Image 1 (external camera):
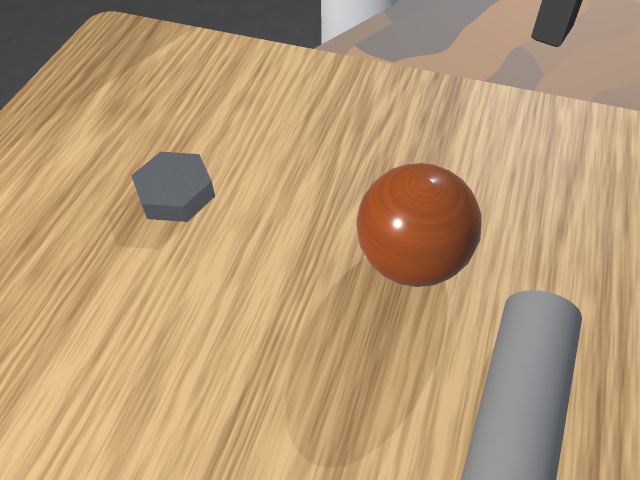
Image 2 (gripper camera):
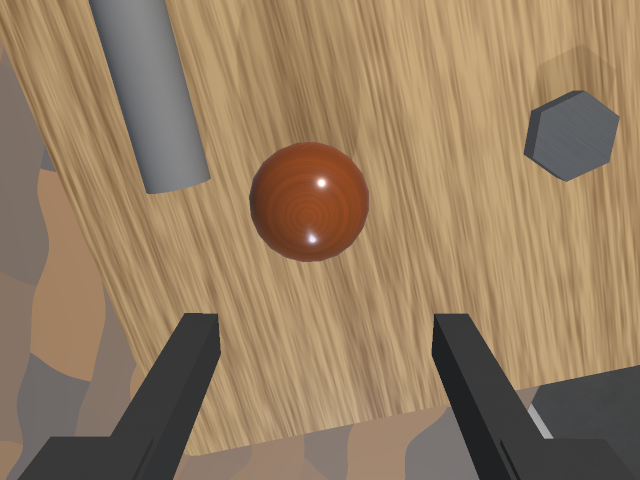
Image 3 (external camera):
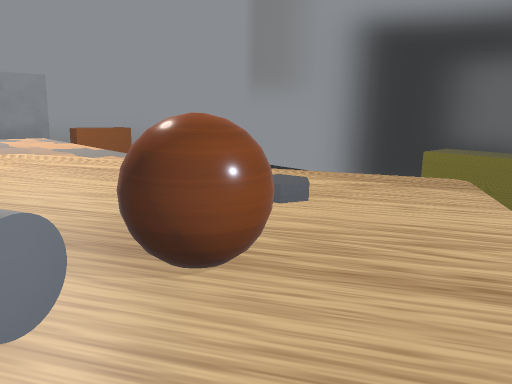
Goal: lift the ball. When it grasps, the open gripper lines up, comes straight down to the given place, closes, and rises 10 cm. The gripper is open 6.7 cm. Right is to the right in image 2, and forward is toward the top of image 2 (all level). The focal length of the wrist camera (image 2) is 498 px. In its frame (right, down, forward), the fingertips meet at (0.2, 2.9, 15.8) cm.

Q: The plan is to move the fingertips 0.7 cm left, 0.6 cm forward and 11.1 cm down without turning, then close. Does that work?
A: Yes

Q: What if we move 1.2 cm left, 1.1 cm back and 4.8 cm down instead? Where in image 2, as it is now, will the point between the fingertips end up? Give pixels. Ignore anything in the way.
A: (295, 299)

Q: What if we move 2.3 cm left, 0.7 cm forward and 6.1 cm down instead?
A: (272, 248)

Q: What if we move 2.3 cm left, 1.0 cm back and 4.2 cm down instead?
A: (269, 304)

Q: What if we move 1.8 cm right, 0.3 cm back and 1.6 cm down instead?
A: (377, 317)

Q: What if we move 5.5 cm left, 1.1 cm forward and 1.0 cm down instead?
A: (160, 284)

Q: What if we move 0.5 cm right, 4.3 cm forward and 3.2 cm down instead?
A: (340, 177)

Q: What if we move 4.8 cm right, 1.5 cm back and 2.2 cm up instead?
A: (494, 418)

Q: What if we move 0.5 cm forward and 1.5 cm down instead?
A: (327, 296)
